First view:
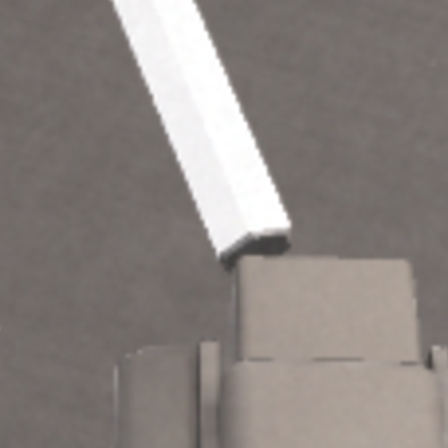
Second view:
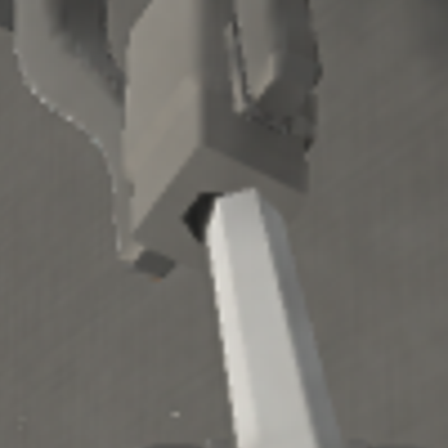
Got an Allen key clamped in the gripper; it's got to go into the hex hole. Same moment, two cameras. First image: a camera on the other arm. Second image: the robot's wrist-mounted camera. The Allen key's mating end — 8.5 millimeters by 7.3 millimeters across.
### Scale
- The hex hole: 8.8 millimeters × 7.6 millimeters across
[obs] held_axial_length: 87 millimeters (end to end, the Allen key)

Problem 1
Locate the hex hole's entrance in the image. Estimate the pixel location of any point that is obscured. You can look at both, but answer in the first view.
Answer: [316, 306]
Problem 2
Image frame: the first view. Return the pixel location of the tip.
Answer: [258, 252]
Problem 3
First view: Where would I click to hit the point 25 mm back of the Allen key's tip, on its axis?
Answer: [171, 46]
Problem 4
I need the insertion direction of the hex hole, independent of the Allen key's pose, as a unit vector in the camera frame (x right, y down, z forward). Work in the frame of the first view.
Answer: [0.02, 0.81, -0.58]
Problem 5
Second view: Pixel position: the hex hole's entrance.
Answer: [218, 218]
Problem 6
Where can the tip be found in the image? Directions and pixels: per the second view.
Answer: [244, 222]
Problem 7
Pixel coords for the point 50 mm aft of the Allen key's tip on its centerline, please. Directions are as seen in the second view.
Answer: [277, 386]
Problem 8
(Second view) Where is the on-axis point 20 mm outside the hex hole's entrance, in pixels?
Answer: [219, 334]
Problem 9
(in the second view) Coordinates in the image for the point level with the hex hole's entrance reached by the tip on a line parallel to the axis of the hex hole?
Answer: [243, 187]
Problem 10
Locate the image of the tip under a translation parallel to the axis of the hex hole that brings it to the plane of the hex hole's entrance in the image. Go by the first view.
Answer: [260, 305]
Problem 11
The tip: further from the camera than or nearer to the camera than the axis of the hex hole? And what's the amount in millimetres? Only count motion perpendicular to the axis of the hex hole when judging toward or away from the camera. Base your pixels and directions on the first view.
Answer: Nearer, 0.6 mm
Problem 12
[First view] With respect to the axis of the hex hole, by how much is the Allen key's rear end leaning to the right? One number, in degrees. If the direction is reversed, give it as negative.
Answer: -19
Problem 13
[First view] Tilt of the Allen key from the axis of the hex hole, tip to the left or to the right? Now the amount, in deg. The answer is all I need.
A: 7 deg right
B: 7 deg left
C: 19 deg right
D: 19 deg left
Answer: C
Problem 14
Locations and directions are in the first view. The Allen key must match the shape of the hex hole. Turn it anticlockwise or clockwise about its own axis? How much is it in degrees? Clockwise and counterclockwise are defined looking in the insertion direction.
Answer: Clockwise, 15 deg
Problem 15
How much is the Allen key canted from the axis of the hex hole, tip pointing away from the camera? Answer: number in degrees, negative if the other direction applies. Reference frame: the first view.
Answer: 12
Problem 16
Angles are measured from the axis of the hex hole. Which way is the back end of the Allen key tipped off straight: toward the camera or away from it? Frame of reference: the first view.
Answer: The back end is tipped toward the camera.
